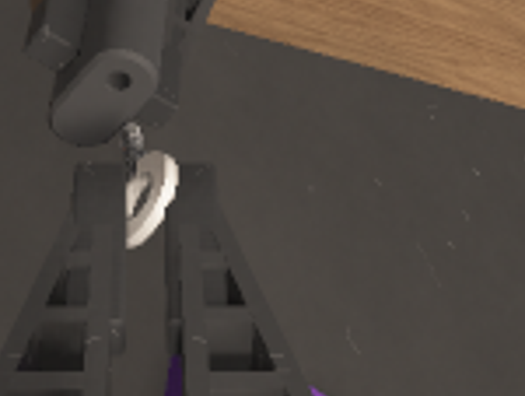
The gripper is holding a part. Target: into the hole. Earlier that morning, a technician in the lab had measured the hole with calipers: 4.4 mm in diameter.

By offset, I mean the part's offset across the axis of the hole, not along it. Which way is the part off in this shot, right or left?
It's off to the right.
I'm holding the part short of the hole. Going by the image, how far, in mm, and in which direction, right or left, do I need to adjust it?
3 mm, left
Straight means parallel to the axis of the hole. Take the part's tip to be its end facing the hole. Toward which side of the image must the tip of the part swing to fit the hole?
Right
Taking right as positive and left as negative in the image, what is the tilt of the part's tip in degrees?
-9°
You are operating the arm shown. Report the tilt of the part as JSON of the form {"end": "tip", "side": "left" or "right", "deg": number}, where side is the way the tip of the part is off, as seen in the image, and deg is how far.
{"end": "tip", "side": "left", "deg": 9}
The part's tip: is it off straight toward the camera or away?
Away, by 10°.
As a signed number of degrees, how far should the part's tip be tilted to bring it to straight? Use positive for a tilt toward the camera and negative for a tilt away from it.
+10°
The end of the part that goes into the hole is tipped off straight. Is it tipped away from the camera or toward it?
away
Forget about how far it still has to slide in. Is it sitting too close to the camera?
No
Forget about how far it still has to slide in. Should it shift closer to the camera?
Yes
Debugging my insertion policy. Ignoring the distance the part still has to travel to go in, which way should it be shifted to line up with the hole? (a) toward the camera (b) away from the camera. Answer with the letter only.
a
